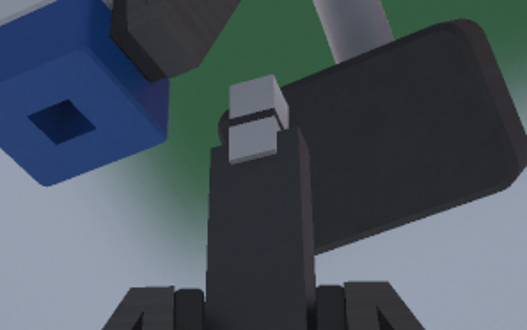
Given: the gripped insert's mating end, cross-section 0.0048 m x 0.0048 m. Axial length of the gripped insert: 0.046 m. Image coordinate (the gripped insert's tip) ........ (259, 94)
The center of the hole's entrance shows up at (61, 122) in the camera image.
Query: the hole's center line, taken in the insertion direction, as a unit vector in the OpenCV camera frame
[-0.01, -0.72, 0.70]
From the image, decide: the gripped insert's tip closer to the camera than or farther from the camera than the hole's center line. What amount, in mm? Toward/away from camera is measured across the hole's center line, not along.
closer, 6.3 mm
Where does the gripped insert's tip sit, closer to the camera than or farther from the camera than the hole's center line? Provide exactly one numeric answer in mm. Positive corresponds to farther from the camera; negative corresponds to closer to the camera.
-6.3
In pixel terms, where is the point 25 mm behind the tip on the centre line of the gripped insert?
(260, 286)
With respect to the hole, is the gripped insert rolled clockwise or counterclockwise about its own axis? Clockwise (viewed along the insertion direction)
clockwise
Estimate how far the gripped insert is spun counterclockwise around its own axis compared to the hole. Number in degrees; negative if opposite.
-9.0
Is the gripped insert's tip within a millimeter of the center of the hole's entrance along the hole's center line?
yes
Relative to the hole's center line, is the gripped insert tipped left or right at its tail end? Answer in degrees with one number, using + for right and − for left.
-1.3
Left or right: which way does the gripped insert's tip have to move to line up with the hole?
left
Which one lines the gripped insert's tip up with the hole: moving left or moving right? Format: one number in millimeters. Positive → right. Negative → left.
-20.8
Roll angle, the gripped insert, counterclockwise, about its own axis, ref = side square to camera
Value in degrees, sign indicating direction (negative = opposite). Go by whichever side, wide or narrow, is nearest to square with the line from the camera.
19.0
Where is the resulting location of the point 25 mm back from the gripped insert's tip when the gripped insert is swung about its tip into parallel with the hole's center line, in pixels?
(265, 295)
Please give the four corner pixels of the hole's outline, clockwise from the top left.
(26, 116), (68, 99), (97, 128), (55, 145)
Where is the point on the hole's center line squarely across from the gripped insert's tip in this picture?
(61, 125)
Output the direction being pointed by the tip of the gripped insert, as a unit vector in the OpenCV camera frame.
[0.01, -0.68, 0.74]
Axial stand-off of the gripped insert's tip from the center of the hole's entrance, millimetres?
0.4 mm
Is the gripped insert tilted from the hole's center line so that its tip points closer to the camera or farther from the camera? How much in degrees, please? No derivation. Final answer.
farther, 3.0°
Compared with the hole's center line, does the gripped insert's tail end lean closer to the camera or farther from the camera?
closer
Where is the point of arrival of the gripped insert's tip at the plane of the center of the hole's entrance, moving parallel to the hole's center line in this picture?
(259, 91)
